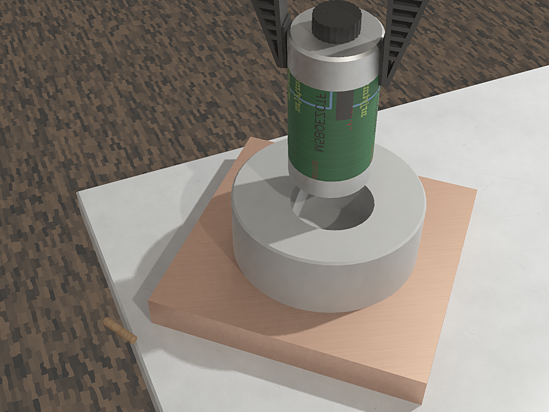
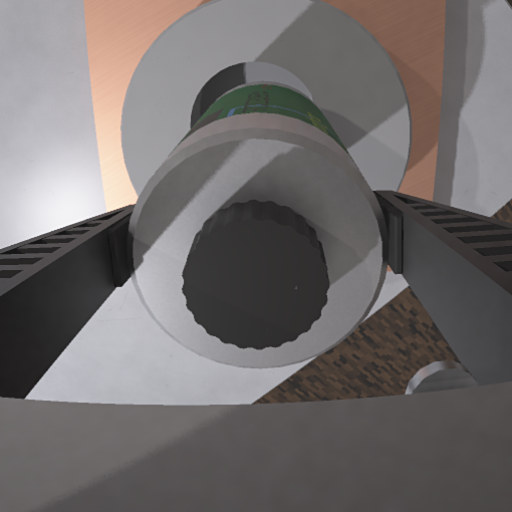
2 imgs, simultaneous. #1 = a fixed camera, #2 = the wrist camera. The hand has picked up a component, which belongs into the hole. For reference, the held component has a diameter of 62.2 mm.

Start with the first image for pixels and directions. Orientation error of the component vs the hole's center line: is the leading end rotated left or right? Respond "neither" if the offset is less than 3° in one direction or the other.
neither
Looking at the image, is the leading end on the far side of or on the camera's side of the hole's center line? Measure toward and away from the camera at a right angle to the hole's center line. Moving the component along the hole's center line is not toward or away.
far side
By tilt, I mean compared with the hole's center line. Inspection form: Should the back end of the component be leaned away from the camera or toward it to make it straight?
The back end should be leaned 4° away from the camera.
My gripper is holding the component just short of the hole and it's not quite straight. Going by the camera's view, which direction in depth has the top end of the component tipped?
Toward the camera
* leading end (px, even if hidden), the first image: (329, 169)
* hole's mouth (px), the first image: (332, 200)
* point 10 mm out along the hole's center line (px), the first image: (333, 190)
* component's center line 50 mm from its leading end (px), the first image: (332, 118)
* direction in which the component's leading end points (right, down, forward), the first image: [0.02, 0.69, 0.73]
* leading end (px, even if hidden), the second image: (264, 148)
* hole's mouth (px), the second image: (254, 125)
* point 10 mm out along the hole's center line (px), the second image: (253, 130)
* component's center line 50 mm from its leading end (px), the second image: (262, 178)
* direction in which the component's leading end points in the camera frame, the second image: [0.02, -0.34, 0.94]
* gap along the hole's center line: 26 mm
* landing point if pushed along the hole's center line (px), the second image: (264, 134)
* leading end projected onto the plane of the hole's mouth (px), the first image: (327, 195)
